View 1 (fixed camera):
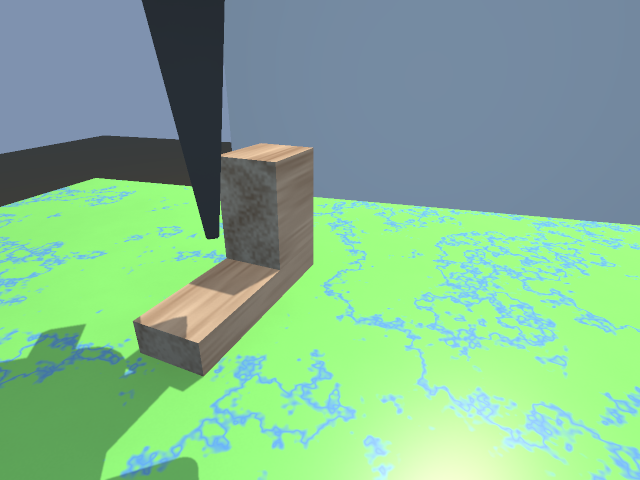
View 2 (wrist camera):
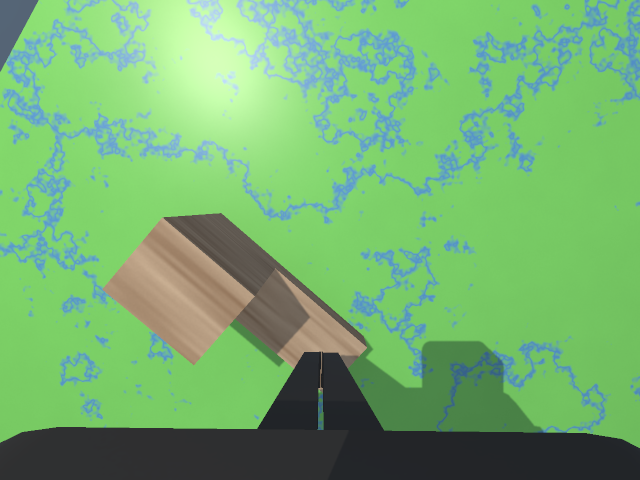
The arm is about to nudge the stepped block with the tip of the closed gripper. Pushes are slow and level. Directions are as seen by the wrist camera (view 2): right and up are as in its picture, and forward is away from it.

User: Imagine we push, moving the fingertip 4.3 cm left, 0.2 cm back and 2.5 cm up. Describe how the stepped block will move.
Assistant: It slides along with almost no turn.

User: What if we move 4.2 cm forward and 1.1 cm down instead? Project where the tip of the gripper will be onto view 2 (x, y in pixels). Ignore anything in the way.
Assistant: (320, 350)

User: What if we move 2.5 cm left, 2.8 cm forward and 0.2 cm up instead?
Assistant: (269, 333)

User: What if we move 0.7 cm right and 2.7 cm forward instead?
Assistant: (336, 338)

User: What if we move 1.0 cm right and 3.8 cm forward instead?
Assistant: (339, 332)

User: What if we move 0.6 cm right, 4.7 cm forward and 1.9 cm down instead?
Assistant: (332, 364)

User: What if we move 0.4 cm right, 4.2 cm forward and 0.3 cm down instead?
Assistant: (328, 335)

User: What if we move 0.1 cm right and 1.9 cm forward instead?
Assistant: (323, 342)
